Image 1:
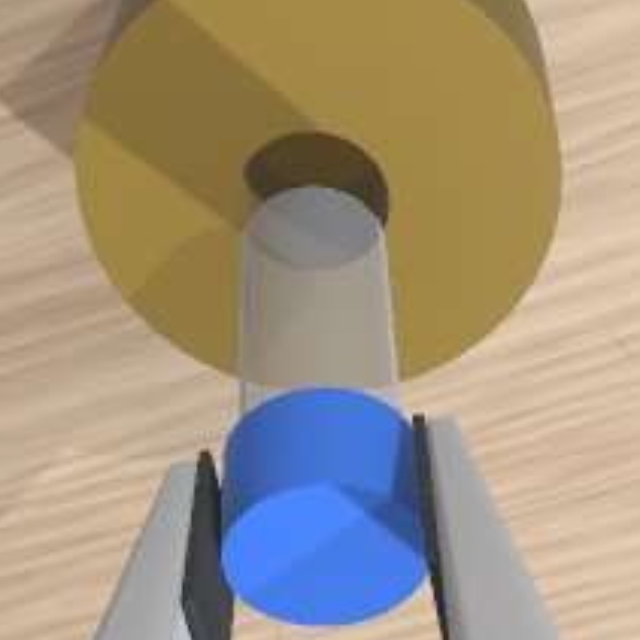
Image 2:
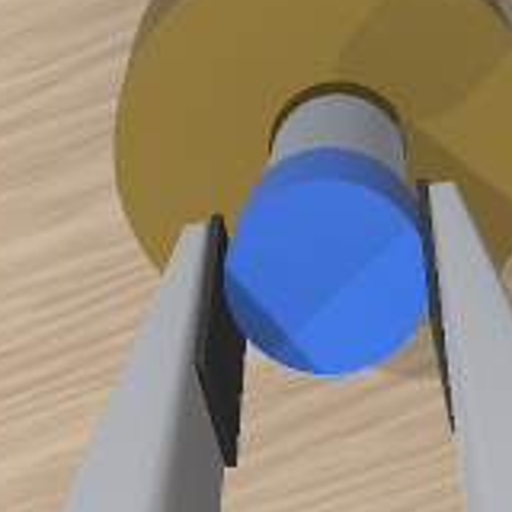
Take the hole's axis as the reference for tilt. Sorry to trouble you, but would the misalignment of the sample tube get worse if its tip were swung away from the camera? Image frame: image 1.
No
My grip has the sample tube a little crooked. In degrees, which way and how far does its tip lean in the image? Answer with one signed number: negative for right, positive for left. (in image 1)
4°
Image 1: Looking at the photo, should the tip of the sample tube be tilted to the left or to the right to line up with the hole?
To the right.
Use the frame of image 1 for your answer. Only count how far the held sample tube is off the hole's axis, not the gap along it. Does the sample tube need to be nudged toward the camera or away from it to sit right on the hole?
Toward it
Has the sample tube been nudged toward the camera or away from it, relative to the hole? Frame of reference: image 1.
Away from it
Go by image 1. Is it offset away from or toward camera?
Away
